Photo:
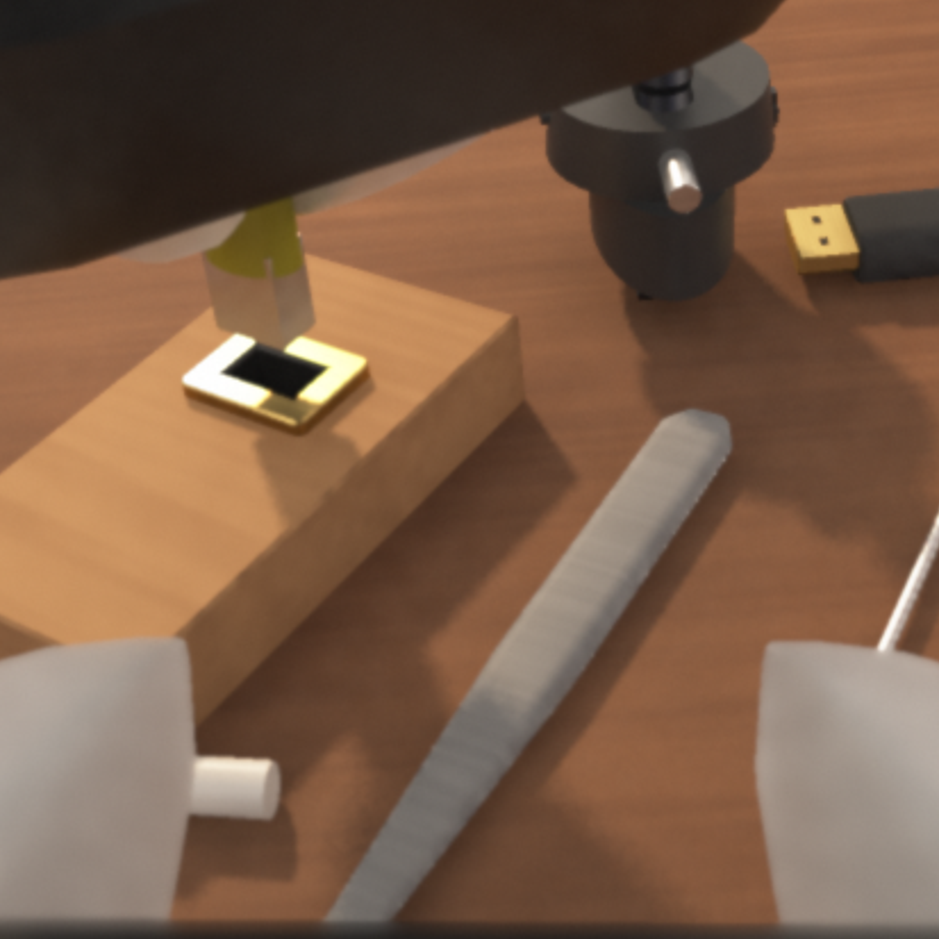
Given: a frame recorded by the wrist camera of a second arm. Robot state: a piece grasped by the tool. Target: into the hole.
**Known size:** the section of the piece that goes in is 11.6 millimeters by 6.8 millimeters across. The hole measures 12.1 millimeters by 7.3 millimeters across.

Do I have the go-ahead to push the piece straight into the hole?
Yes. It's lined up and straight, so guide it straight in.
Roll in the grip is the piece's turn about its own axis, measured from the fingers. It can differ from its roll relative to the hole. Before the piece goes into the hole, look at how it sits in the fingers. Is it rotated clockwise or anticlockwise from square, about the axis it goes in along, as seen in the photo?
It's rotated anticlockwise from square.
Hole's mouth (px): [274, 370]
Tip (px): [266, 327]
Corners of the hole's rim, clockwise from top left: [223, 372], [256, 344], [325, 367], [292, 396]
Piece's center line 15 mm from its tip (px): [248, 230]
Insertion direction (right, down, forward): [0.09, 0.75, 0.65]
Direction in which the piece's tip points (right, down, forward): [0.08, 0.75, 0.66]
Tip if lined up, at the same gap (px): [266, 328]
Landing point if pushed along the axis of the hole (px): [274, 369]
